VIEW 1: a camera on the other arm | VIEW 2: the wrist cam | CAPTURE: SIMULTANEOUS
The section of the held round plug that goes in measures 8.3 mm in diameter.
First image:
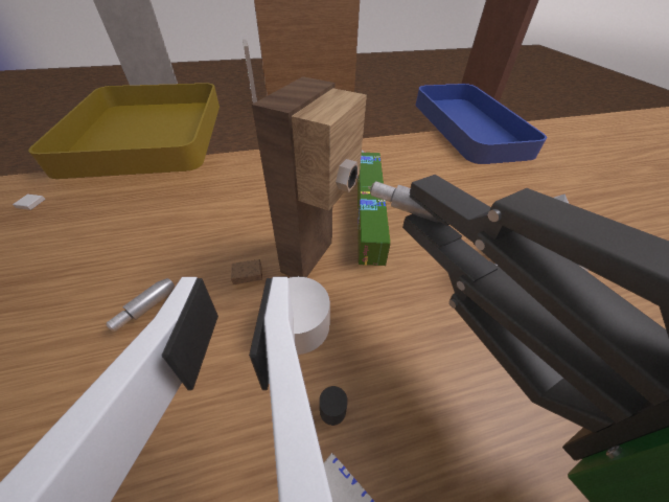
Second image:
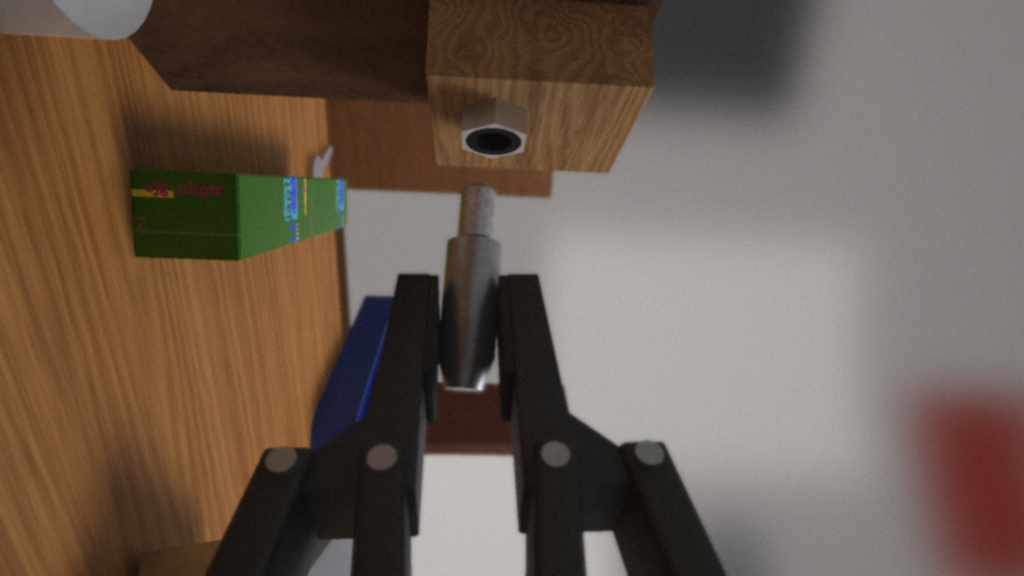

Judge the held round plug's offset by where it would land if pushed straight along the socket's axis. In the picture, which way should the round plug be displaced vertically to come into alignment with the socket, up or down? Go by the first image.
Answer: Up
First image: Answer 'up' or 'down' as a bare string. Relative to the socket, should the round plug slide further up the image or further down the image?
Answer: up
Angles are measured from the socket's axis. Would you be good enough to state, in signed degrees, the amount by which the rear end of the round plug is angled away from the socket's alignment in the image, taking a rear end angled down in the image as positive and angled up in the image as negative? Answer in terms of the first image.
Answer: +2.1°
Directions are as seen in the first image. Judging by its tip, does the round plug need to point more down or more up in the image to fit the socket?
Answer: down
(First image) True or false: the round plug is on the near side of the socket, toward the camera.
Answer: False
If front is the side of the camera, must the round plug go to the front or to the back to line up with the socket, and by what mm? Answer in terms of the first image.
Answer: To the front, 1 mm.
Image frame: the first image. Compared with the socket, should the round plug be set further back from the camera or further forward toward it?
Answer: Further forward
